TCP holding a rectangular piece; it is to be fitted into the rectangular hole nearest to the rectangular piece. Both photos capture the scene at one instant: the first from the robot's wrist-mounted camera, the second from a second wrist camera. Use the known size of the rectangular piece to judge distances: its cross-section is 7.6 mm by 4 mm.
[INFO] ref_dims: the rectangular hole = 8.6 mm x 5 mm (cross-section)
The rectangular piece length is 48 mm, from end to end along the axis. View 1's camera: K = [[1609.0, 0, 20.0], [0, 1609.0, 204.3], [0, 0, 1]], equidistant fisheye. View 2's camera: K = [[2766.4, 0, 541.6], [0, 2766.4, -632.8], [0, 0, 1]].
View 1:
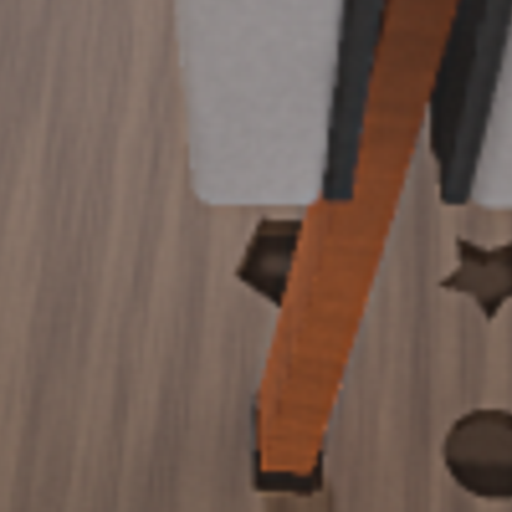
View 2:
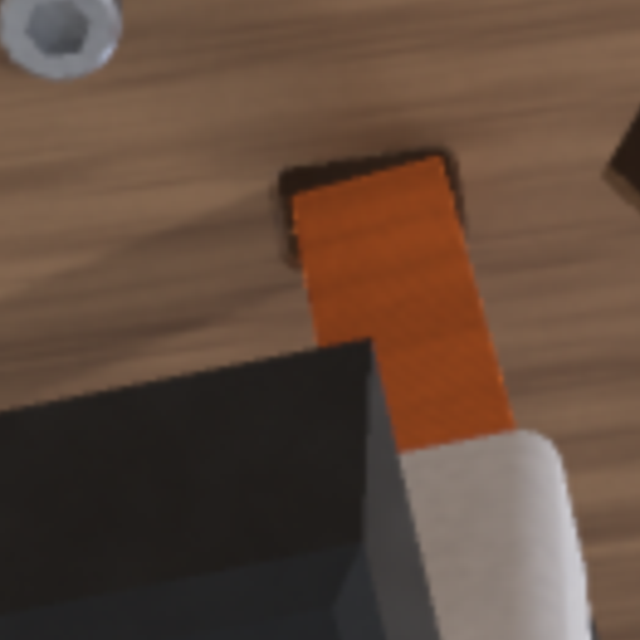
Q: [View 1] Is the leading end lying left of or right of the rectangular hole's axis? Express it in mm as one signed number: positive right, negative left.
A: 0
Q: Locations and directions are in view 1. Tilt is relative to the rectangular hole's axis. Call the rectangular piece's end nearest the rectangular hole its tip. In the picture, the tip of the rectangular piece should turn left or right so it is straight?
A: right
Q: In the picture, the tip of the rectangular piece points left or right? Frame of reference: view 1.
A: left
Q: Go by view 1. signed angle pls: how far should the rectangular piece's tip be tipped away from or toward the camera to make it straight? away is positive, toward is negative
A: +8.3°
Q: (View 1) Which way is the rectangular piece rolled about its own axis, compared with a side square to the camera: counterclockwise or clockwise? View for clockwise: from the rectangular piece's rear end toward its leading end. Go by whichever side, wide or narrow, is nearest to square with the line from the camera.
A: Counterclockwise
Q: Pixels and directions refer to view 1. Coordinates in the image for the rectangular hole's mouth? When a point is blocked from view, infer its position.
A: (287, 440)
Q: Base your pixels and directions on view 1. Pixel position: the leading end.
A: (284, 431)
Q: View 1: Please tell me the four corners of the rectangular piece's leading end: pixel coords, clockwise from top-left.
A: (258, 391), (307, 394), (311, 473), (260, 470)
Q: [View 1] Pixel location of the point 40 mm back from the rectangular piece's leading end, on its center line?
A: (395, 39)
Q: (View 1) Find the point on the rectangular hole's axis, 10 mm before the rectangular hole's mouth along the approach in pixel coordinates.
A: (296, 376)
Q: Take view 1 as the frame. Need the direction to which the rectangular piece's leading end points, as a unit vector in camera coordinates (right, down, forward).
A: [-0.05, 0.69, 0.72]
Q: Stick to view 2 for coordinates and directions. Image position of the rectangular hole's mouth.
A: (368, 208)
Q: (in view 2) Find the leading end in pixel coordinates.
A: (373, 210)
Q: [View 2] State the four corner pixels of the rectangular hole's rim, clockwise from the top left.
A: (274, 173), (447, 150), (460, 241), (289, 265)
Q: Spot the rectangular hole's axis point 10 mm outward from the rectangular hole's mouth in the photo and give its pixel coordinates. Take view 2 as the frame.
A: (363, 315)
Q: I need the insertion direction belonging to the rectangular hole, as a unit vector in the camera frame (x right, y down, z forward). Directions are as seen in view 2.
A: [-0.04, -0.20, 0.98]
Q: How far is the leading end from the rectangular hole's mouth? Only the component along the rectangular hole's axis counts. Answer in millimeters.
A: 1 mm
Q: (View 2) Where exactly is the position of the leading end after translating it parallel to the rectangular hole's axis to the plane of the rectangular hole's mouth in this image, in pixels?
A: (373, 201)
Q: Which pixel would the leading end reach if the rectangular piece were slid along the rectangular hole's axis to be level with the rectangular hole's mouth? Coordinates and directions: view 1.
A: (283, 436)
